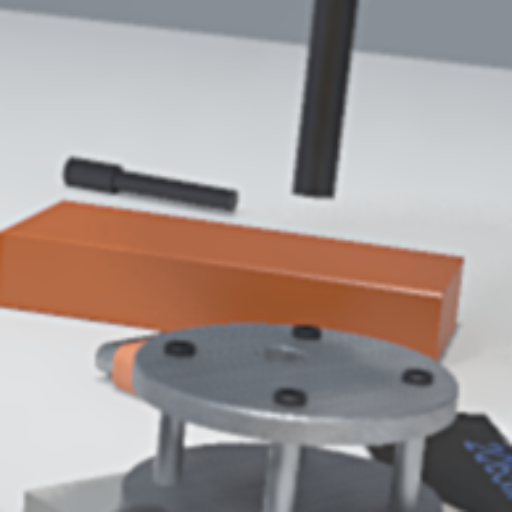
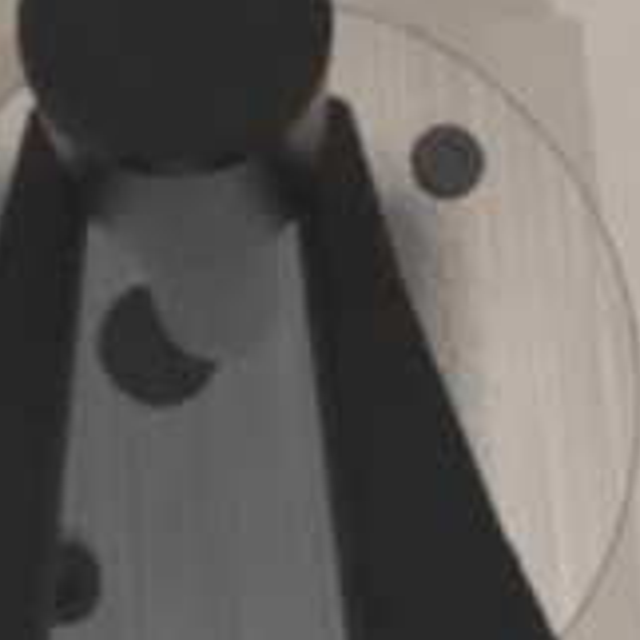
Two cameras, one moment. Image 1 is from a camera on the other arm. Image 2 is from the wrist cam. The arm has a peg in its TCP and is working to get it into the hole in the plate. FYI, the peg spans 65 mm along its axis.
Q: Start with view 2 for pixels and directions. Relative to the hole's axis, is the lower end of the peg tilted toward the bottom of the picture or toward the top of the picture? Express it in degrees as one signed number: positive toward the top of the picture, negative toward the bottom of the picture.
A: -2.3

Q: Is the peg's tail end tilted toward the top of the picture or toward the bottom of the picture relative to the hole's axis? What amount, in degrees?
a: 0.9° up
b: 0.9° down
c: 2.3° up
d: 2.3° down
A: c

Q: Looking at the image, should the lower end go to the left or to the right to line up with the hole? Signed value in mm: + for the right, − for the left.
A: -4

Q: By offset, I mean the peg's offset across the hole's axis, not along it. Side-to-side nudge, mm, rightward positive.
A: -4 mm
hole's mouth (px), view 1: (280, 354)
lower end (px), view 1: (313, 195)
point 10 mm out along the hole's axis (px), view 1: (286, 301)
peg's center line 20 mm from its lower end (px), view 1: (326, 85)
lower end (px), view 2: (218, 295)
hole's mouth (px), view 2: (159, 339)
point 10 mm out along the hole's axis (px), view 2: (157, 326)
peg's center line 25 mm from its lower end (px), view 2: (206, 223)
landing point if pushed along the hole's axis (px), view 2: (214, 339)
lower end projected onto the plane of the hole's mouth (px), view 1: (294, 360)
